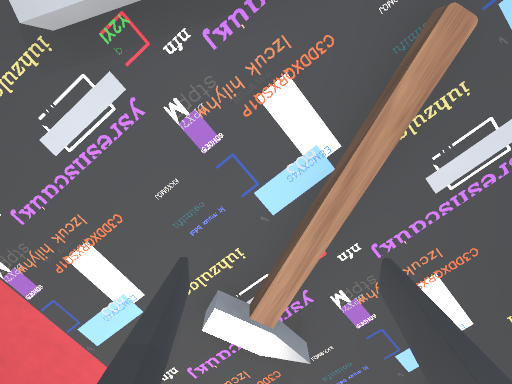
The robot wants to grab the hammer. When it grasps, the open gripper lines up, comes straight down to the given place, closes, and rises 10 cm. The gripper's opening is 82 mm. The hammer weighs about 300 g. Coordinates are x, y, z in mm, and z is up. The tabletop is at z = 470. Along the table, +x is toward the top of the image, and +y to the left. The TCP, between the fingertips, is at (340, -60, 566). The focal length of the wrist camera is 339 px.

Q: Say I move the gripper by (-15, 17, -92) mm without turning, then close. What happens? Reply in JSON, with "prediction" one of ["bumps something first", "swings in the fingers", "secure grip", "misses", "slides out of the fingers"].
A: {"prediction": "bumps something first"}

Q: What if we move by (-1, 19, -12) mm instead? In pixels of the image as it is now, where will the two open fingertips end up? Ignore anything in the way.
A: (153, 259) and (331, 260)

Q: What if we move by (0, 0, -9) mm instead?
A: (192, 261) and (373, 262)

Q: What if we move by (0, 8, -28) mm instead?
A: (184, 242) and (346, 243)
